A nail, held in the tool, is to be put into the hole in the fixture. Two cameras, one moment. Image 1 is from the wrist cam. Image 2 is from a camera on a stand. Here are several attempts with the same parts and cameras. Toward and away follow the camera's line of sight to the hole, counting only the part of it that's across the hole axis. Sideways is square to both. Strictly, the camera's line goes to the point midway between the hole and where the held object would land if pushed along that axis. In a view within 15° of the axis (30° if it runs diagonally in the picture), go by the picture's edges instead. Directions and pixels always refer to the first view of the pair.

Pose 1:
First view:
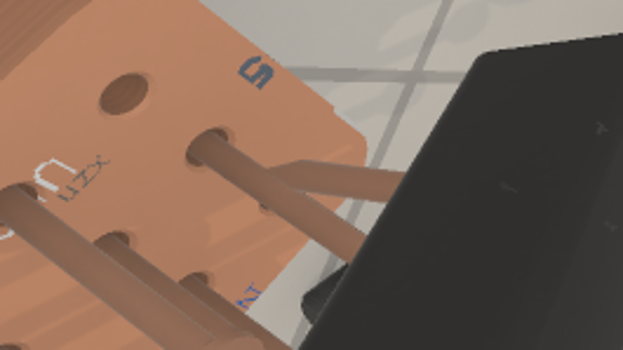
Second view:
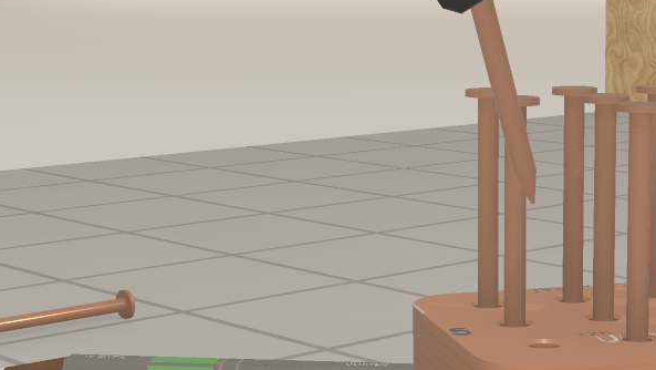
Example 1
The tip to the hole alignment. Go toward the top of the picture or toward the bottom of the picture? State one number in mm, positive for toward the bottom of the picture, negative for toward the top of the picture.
1.5

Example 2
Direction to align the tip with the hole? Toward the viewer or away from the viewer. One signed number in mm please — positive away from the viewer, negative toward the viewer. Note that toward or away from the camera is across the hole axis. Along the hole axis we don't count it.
-0.7
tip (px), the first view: (266, 170)
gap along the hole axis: 19.5 mm

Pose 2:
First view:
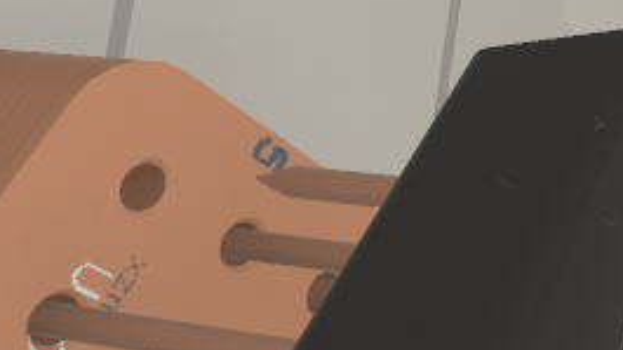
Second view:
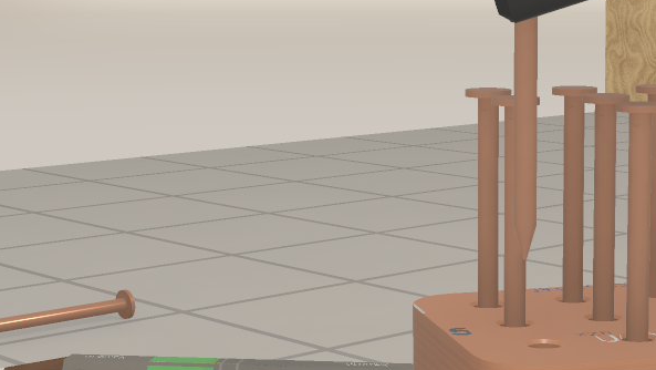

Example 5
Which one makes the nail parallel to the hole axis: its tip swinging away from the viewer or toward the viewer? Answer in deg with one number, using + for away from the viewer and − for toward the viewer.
0

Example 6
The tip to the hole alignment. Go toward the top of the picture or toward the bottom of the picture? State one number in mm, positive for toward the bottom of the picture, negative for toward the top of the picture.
2.1

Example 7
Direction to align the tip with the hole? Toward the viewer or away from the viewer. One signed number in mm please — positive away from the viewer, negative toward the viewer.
-1.8
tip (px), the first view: (258, 177)
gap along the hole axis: 11.8 mm

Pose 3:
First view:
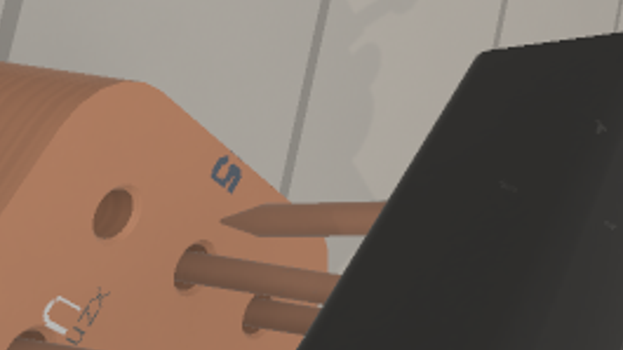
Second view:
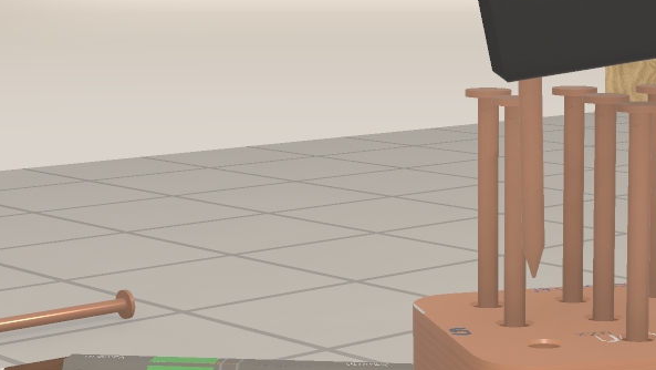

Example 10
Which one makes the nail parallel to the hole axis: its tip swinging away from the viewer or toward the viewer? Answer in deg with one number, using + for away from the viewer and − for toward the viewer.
-9

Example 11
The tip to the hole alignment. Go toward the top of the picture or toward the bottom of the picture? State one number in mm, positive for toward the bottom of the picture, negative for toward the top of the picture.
0.9

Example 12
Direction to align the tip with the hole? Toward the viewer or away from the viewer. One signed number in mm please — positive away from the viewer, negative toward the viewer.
-1.4
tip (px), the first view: (221, 221)
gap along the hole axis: 9.2 mm
